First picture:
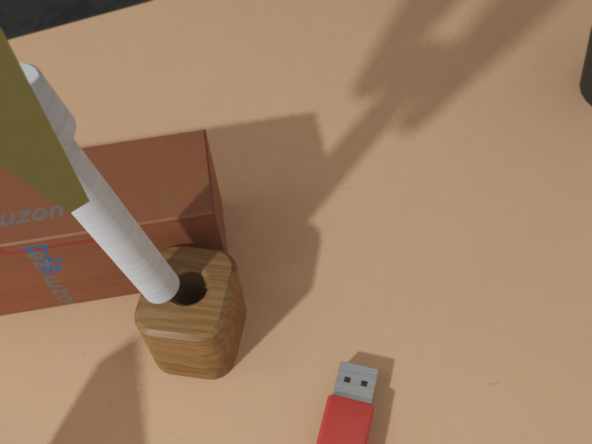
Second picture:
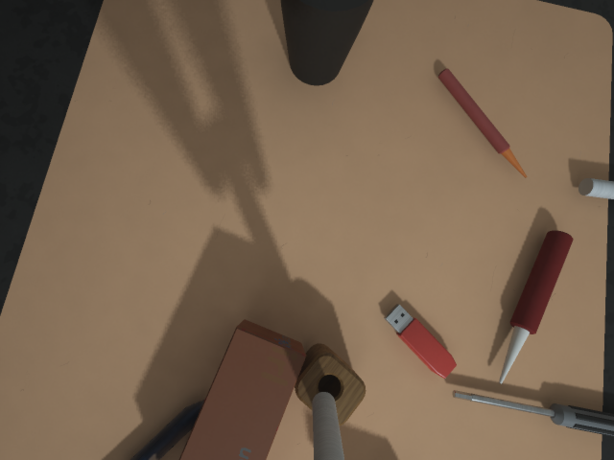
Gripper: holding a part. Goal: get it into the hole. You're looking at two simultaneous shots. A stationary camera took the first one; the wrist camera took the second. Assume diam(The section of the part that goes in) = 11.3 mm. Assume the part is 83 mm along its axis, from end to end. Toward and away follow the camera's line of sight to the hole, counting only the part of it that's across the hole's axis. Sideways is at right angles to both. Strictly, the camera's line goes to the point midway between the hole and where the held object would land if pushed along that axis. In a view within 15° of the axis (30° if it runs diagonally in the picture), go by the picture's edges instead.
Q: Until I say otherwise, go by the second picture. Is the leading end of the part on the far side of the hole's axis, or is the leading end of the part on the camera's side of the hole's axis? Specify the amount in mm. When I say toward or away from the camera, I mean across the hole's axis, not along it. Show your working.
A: The second picture: tip at [323, 403], hole at [329, 387]
The first picture: tip at [161, 286], hole at [188, 286]
Let g be the gap along the axis, d the offset away from the second picture's camera, and s the offset to the right in the second picture
s ≈ -5.9 mm
In the second picture it looks 4.8 mm out along the axis: 0.29 g + 0.95 d + 0.05 s = 4.8
In the first picture it looks 2.4 mm out along the axis: 0.54 g - 0.47 d - 0.7 s = 2.4
Solving: g = 1.2 mm, d = 5.0 mm
Final answer: 5.0 mm to the far side
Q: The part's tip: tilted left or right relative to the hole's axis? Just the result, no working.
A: Right
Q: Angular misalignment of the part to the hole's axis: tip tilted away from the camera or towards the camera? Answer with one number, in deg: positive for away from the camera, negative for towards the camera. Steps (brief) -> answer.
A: Tip at [323, 403]
30 mm back along its center line: [327, 440]
If it were straight, that would be at [333, 428]
The difference has a component of 9.2 px away from the camera
At about 2.63 px/mm, that's 9.2 / 2.63 = 3.5 mm
Its back end leans asin(3.5 / 30) = 7° that way, so its tip points towards the camera
Final answer: -7
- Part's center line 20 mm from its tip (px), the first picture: [133, 252]
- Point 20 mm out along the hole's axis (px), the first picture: [175, 249]
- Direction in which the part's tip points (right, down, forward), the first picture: [0.23, 0.56, 0.80]
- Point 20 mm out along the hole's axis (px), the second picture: [336, 400]
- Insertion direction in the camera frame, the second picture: [-0.08, 0.16, 0.98]
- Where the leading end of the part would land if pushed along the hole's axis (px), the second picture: [323, 402]
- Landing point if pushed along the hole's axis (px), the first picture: [162, 288]
